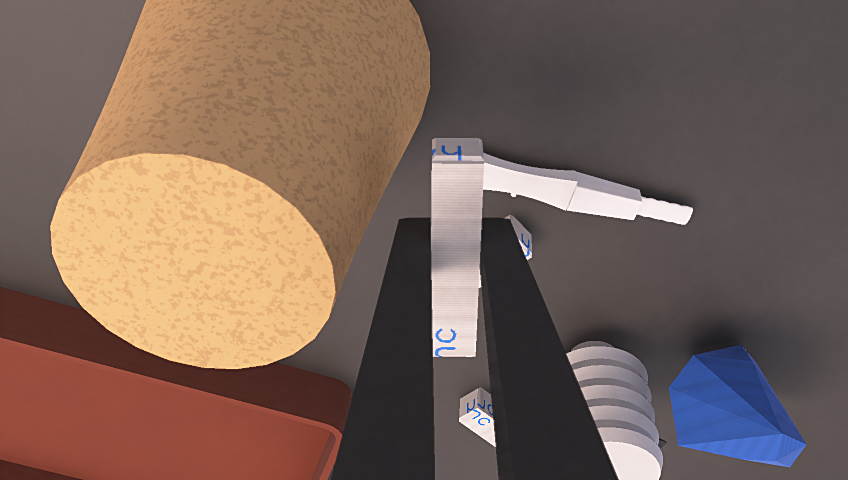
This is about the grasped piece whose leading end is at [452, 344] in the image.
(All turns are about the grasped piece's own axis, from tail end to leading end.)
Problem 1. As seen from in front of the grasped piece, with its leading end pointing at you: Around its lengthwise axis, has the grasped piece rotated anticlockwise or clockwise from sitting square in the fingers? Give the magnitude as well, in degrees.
Anticlockwise, 1 degree
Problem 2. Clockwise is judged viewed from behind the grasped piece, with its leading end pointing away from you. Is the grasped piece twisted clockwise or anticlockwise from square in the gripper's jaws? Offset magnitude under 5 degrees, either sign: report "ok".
ok
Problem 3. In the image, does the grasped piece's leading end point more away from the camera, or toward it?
Away
